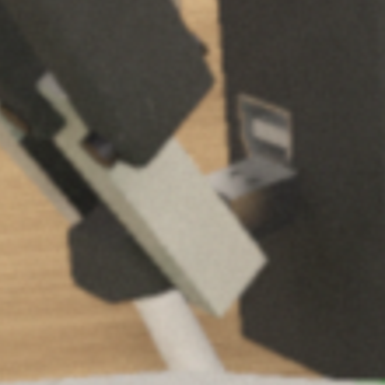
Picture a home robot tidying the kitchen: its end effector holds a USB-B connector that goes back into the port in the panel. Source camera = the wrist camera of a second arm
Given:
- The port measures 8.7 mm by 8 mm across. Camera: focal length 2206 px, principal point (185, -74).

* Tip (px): (280, 190)
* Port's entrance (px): (265, 135)
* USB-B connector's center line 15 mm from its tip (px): (187, 227)
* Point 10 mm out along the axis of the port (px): (204, 158)
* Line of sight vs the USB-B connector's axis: 54.2 deg
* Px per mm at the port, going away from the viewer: 4.6
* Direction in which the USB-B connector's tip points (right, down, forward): [0.78, -0.23, 0.58]
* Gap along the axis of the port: 1.4 mm
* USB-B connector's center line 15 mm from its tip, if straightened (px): (187, 227)
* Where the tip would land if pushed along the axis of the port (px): (288, 187)
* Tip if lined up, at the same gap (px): (257, 138)

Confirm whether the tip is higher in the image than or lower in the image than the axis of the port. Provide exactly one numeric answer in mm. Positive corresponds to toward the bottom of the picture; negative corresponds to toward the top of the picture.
7.1
